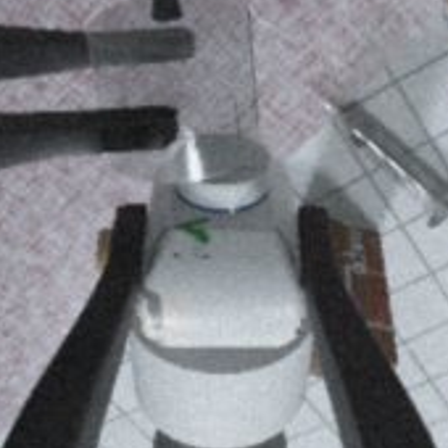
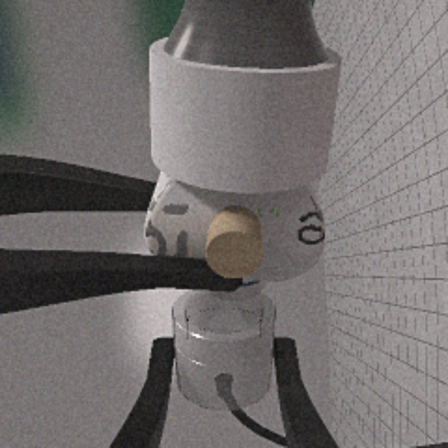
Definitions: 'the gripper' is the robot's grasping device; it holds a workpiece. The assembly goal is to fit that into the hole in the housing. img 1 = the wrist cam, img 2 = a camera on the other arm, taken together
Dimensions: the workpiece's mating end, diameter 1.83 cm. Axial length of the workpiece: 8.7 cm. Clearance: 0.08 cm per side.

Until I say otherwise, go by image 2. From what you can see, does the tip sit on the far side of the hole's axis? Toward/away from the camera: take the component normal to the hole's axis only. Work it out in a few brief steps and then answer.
Image 2: tip at [232, 280], hole at [224, 308]
Image 1: tip at [222, 157], hole at [183, 143]
Let g be the gap along the axis, d the offset away from image 2's camera, and s the offset to the right in image 2
s ≈ 2.2 mm
In image 2 it looks 7.5 mm out along the axis: 0.84 g + 0.55 d = 7.5
In image 1 it looks 6.7 mm across the axis (right is positive): 0.99 d + 0.15 s = 6.7
Solving: g = 4.7 mm, d = 6.4 mm
So: yes
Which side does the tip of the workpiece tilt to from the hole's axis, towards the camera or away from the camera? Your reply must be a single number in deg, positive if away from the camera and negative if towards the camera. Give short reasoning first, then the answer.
Tip at [232, 280]
50 mm back along its center line: [243, 97]
If it were straight, that would be at [233, 91]
The difference has a component of 4.4 px towards the camera
At about 0.86 px/mm, that's 4.4 / 0.86 = 5.1 mm
Its rear end leans asin(5.1 / 50) = 6° that way, so its tip points away from the camera
So: 6
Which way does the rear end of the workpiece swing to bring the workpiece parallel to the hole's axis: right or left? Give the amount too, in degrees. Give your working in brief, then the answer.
Tip at [232, 280]
50 mm back along its center line: [243, 97]
If it were straight, that would be at [233, 91]
The difference has a component of 8.9 px right
At about 4.52 px/mm, that's 8.9 / 4.52 = 2.0 mm
Its rear end leans asin(2.0 / 50) = 2° that way, so its tip points left
So: 2° left
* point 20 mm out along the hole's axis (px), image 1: [196, 233]
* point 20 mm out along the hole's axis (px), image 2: [224, 239]
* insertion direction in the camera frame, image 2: [0.00, 0.81, 0.59]
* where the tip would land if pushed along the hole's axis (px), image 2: [232, 295]
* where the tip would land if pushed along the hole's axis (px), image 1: [220, 134]
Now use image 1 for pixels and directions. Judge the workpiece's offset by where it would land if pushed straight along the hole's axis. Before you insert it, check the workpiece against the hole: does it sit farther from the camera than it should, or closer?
Farther
